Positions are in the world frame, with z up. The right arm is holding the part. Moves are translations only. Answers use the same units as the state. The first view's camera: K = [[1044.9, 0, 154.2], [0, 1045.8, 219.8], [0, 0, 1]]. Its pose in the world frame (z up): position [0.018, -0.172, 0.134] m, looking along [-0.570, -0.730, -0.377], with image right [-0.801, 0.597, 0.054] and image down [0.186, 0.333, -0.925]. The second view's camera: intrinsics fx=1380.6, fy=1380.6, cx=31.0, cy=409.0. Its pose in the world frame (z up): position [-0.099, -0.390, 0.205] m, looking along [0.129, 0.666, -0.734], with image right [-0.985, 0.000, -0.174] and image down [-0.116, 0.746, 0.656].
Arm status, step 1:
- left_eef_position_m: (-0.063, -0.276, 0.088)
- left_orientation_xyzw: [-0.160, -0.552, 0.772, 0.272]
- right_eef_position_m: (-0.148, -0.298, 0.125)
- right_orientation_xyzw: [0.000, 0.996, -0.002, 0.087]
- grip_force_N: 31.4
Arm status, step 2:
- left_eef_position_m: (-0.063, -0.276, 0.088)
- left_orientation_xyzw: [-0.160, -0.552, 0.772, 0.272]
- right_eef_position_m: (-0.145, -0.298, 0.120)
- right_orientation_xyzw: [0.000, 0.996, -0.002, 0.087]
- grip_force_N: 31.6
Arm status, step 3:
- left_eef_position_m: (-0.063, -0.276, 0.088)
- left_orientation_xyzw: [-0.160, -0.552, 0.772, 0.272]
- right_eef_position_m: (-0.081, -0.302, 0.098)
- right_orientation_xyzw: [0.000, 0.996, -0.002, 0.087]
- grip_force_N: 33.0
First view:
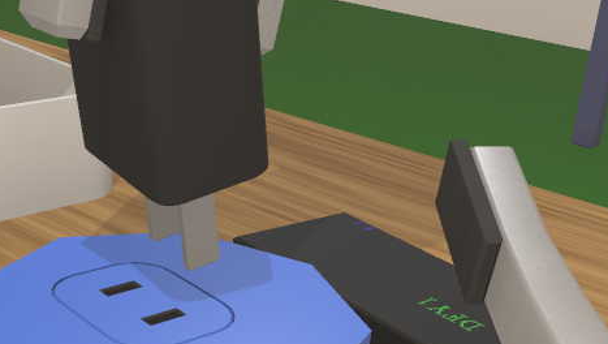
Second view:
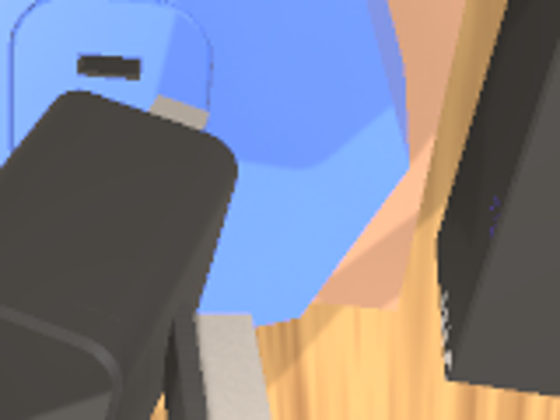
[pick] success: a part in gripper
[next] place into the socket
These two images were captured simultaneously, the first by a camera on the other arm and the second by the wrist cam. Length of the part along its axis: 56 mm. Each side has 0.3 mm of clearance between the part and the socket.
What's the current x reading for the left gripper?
-0.063

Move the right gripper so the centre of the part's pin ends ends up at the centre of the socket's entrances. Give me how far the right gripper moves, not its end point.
(0.009, 0.000, -0.008)

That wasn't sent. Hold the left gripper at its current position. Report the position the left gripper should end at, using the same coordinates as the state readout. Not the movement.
(-0.063, -0.276, 0.088)

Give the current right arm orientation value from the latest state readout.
[0.000, 0.996, -0.002, 0.087]
